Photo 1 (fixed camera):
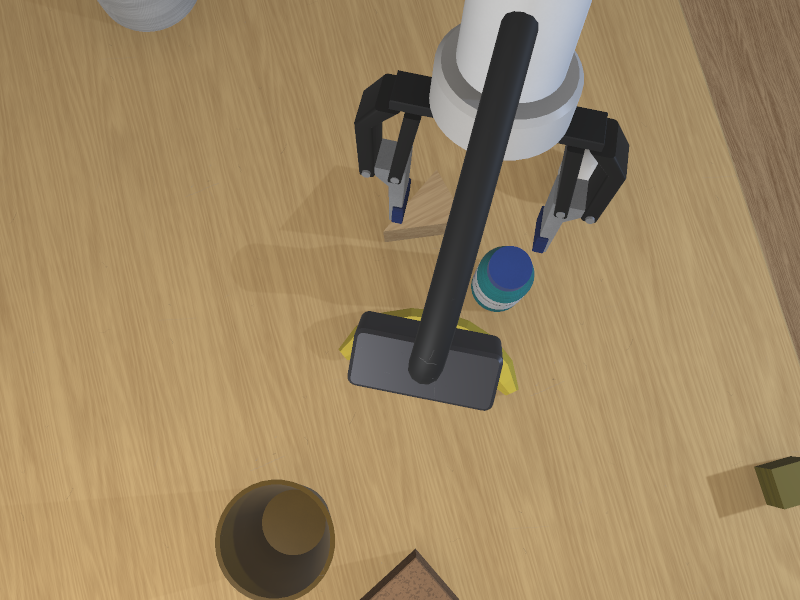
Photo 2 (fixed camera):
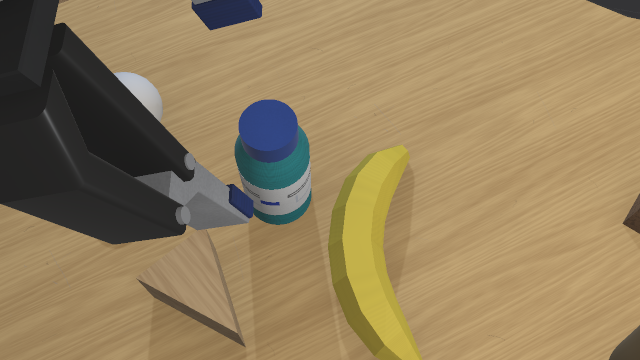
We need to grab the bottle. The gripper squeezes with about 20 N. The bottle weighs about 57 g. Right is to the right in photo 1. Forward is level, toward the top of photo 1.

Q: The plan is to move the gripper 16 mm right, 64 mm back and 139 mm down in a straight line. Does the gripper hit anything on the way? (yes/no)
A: yes
